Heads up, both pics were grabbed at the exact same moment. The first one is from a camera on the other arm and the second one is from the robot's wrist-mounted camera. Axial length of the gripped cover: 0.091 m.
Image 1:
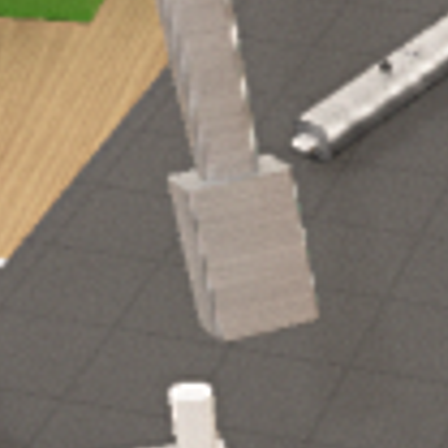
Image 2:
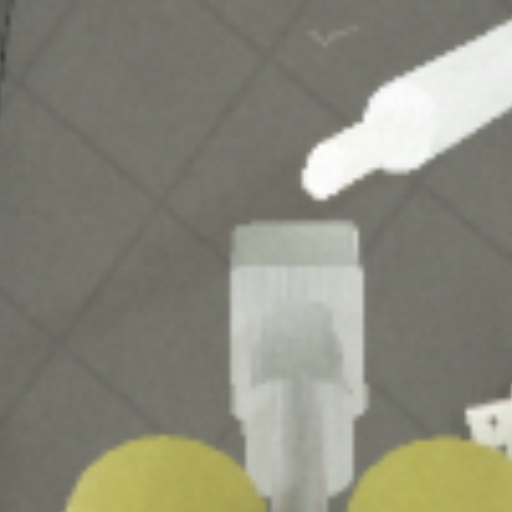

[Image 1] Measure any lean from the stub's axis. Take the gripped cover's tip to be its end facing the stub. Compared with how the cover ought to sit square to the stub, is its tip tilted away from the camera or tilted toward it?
Toward it

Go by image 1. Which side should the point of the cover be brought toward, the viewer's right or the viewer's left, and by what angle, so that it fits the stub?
The viewer's left, 5°

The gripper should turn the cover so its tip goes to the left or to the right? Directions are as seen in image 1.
So the tip goes to the left.

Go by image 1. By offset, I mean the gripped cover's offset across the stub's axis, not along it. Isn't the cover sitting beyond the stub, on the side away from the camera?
Yes

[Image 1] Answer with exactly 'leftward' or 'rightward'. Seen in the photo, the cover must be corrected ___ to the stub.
leftward
